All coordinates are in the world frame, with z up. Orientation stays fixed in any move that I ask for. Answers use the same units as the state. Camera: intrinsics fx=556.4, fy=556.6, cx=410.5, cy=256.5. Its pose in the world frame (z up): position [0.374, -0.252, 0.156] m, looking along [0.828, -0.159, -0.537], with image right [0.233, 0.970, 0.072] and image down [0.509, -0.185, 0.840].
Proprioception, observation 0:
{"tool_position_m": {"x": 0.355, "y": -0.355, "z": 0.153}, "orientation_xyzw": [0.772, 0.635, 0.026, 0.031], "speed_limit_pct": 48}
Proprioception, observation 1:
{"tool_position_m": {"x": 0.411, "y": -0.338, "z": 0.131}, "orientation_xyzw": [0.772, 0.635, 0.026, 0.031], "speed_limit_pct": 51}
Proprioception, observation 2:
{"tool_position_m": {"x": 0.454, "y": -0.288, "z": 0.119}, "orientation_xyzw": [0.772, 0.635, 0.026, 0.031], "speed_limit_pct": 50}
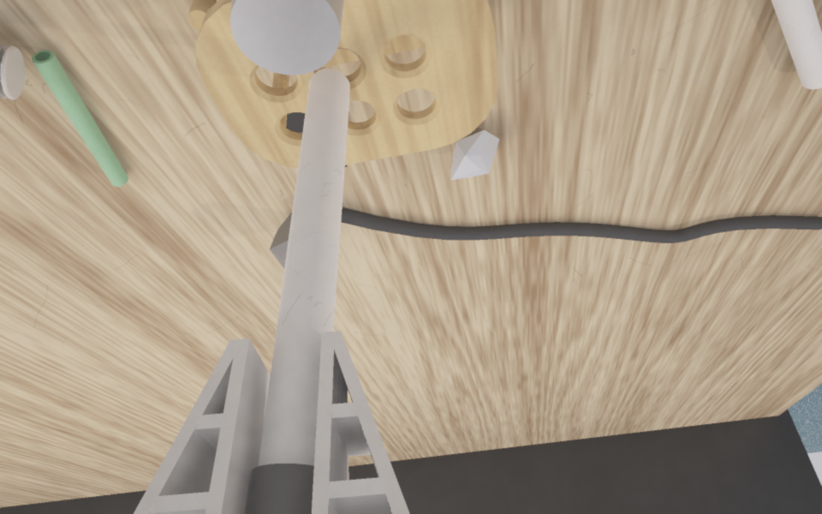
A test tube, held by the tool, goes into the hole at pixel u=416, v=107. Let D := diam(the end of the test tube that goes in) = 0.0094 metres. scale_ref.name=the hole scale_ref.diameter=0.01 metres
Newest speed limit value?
50%
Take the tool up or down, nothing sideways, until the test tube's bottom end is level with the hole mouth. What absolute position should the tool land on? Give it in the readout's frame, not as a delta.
{"x": 0.454, "y": -0.288, "z": 0.116}
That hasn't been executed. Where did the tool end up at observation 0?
{"x": 0.355, "y": -0.355, "z": 0.153}
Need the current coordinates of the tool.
{"x": 0.454, "y": -0.288, "z": 0.119}
